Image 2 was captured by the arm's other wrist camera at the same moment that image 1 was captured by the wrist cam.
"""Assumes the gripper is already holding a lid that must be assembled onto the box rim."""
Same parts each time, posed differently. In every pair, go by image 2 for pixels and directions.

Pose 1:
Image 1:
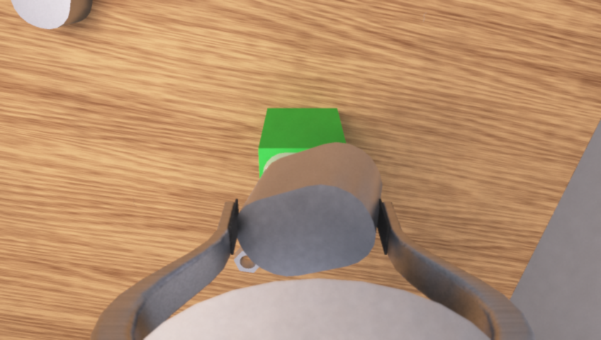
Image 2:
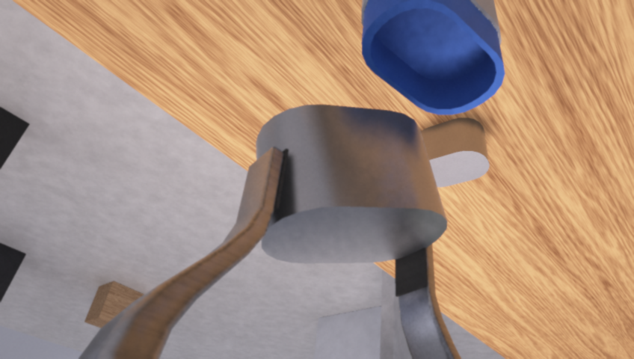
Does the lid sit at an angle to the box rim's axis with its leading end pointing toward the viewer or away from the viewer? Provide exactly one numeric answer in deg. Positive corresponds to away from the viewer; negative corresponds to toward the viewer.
-6
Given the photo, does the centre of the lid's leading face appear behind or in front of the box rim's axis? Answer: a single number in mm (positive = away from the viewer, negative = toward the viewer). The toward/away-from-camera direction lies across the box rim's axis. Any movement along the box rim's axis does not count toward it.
16
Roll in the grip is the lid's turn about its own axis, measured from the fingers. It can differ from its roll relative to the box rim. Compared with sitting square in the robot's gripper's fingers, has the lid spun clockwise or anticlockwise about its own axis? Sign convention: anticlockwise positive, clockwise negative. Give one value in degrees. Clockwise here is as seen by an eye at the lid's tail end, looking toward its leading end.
25
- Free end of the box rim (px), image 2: (433, 64)
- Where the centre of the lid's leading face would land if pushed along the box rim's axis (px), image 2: (342, 107)
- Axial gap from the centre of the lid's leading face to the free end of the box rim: 14 mm

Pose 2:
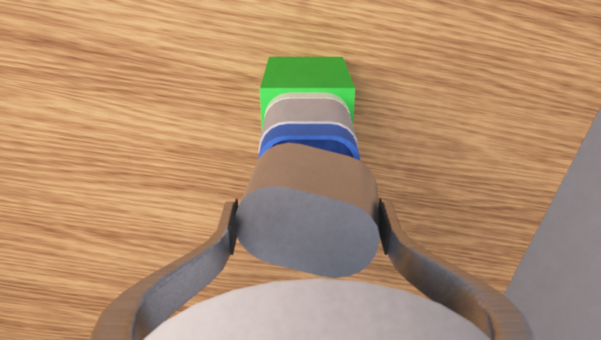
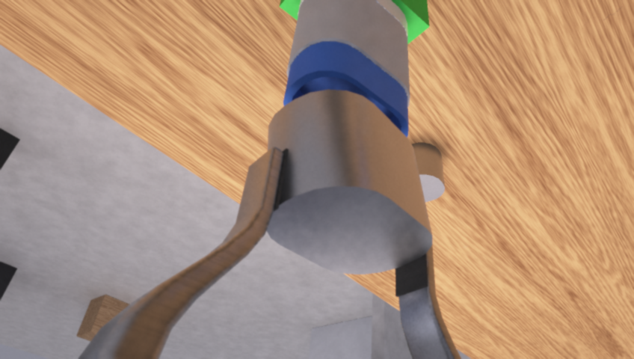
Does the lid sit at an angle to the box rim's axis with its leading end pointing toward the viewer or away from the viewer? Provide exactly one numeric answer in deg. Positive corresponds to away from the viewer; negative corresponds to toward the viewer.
-2
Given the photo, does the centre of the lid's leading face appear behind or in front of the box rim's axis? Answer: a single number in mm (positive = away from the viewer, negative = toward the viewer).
-2
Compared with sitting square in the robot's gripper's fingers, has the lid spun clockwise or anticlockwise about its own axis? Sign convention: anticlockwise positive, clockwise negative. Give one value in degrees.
-12
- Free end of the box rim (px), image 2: (346, 119)
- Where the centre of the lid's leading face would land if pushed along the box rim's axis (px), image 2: (346, 113)
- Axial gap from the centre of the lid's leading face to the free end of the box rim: 13 mm

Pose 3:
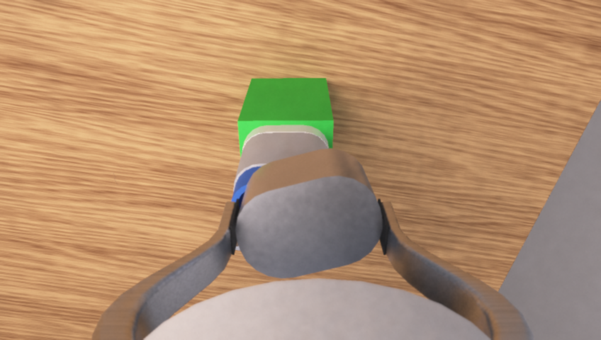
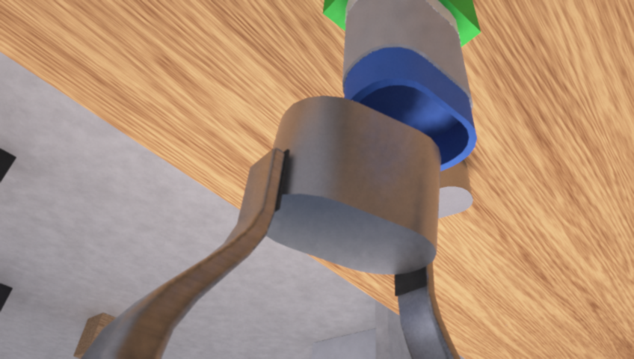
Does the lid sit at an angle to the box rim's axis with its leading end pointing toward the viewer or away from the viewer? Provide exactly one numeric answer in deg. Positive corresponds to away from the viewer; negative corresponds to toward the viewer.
-6
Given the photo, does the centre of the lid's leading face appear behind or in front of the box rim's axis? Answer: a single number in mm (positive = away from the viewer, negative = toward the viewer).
0
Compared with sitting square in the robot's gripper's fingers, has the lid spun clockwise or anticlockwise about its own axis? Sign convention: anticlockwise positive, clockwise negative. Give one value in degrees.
15
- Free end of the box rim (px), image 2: (410, 130)
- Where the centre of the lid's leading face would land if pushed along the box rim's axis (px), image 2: (359, 133)
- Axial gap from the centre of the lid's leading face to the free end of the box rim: 5 mm

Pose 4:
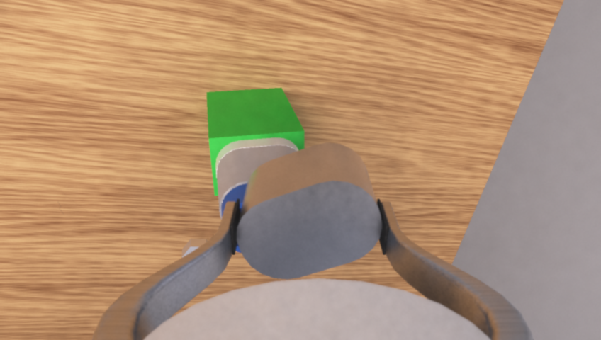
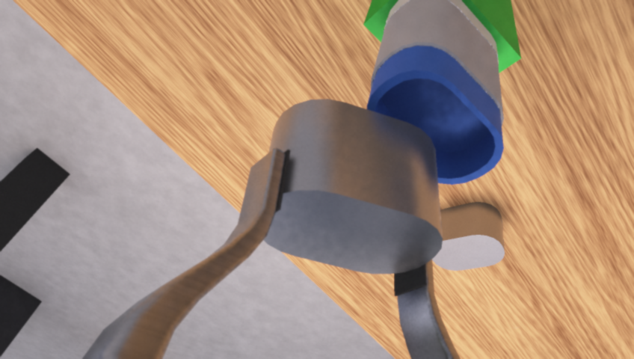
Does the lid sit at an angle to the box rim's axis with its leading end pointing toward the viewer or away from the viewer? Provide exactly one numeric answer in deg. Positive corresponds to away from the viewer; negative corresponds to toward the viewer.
-9
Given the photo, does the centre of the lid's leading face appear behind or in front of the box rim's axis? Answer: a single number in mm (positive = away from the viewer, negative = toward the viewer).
7
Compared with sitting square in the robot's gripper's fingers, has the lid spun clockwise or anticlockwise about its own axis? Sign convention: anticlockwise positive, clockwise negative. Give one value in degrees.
21
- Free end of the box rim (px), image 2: (434, 132)
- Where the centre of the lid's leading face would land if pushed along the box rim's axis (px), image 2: (355, 138)
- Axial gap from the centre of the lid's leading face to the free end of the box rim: 5 mm

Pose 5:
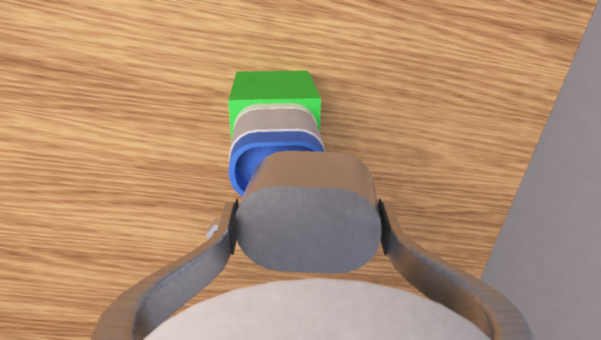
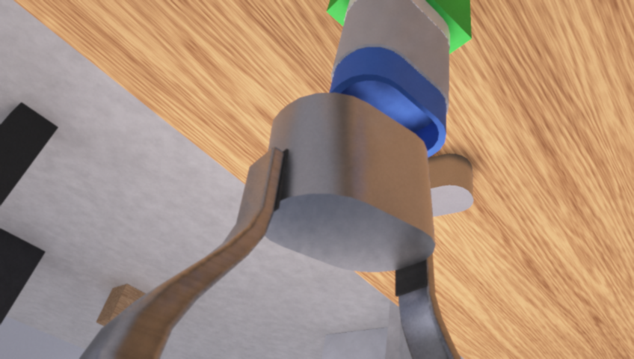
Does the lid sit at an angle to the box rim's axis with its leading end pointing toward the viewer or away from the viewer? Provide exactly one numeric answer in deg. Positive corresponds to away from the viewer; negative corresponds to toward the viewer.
-5
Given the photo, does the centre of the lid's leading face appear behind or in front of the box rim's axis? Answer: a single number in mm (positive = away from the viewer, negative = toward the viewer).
-7
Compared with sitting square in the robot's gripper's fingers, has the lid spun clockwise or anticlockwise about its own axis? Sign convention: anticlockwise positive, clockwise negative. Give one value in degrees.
0
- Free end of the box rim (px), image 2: (386, 122)
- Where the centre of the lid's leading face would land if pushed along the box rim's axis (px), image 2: (358, 101)
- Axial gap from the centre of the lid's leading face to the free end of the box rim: 18 mm
